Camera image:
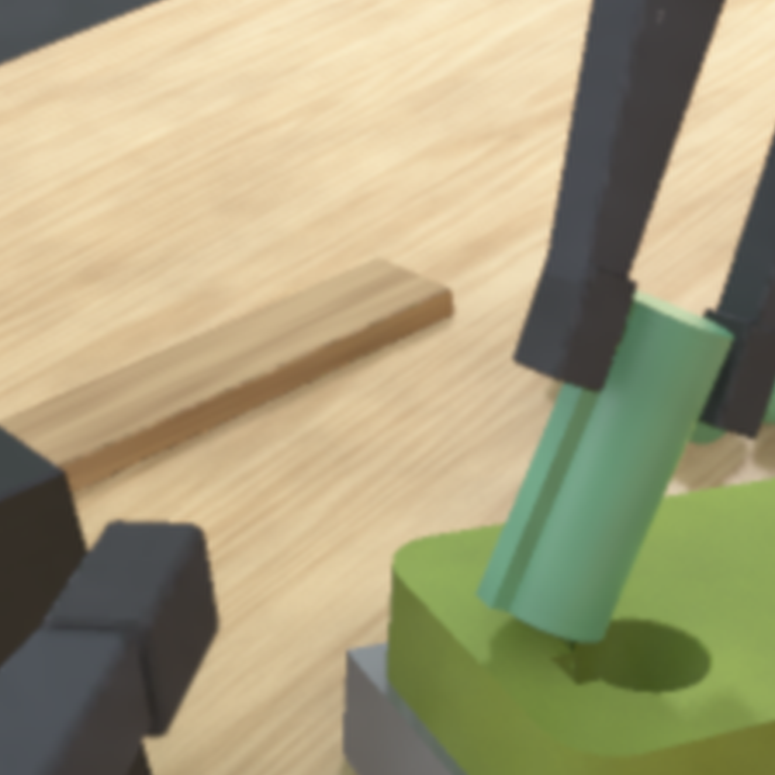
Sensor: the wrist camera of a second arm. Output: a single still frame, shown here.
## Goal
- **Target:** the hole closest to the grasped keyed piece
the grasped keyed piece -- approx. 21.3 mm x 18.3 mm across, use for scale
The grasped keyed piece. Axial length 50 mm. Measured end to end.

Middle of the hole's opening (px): (642, 654)
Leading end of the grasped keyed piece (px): (547, 614)
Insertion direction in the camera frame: [-0.14, 0.87, 0.48]
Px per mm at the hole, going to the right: 6.6
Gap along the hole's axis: 3 mm
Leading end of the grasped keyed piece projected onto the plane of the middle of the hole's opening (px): (545, 633)
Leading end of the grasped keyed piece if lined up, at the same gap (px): (645, 634)
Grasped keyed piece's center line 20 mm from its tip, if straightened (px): (560, 496)

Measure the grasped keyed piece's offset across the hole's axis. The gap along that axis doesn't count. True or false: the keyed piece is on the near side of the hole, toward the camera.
False

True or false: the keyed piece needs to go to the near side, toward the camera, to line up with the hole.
True

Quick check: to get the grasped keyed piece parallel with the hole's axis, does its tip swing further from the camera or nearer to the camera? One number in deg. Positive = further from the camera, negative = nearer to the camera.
14.4

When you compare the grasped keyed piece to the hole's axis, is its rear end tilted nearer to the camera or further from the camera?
Further

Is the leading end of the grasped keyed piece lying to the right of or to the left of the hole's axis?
Left

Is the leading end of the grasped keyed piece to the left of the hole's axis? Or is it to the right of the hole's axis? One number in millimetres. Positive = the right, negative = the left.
-15

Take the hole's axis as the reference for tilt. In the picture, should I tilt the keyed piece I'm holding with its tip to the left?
No

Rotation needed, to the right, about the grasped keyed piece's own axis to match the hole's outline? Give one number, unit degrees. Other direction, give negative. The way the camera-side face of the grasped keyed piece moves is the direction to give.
0.0
